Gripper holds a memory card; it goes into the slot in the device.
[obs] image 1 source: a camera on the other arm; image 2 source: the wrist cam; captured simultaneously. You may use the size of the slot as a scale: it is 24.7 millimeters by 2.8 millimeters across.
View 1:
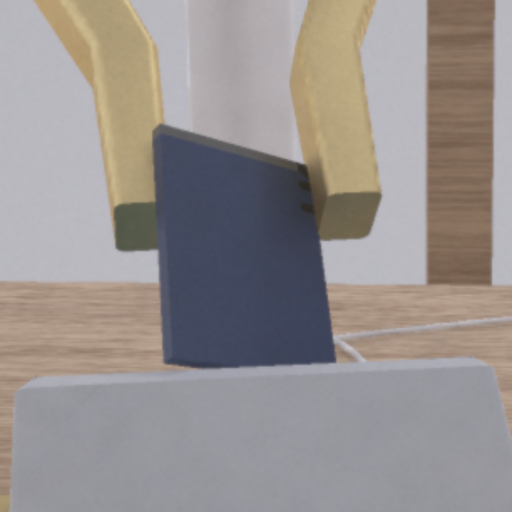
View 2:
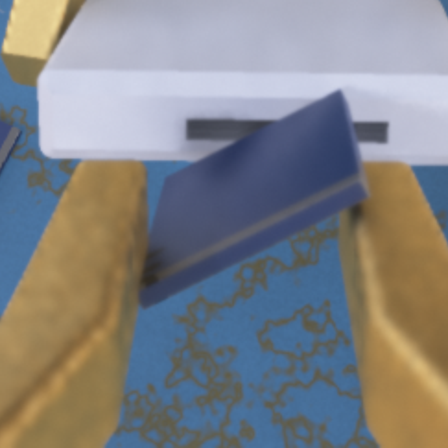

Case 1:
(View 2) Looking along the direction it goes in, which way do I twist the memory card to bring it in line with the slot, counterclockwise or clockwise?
Twist it 28° clockwise.
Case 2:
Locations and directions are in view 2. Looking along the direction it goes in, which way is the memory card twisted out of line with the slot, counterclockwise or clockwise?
It's twisted 28° counterclockwise out of line.
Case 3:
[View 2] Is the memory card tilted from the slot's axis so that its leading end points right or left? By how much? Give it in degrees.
0 degrees
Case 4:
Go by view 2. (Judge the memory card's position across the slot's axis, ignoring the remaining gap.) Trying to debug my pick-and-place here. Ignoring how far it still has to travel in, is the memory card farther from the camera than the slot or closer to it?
Farther
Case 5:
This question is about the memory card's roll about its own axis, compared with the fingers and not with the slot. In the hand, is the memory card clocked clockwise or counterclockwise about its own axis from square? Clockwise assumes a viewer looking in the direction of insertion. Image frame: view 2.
counterclockwise
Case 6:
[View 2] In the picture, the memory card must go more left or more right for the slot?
More right
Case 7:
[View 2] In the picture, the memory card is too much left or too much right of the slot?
Too much left
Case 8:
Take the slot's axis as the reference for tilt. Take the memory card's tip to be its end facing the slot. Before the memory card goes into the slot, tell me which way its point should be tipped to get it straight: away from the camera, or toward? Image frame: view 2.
Toward
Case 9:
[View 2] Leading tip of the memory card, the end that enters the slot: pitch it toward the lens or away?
Toward the lens
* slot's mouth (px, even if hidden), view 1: [225, 384]
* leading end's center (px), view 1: [255, 373]
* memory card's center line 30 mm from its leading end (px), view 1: [235, 160]
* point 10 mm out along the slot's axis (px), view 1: [219, 310]
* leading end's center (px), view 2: [256, 140]
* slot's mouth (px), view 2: [287, 131]
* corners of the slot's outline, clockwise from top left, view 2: [186, 118], [388, 121], [388, 143], [186, 140]
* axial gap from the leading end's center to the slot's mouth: 1.5 mm
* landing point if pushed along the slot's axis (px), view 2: [256, 135]
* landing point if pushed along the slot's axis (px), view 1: [256, 385]
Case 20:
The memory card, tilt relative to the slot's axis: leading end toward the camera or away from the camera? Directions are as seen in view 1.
away
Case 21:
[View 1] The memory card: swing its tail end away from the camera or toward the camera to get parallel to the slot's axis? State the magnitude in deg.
away, 6 degrees
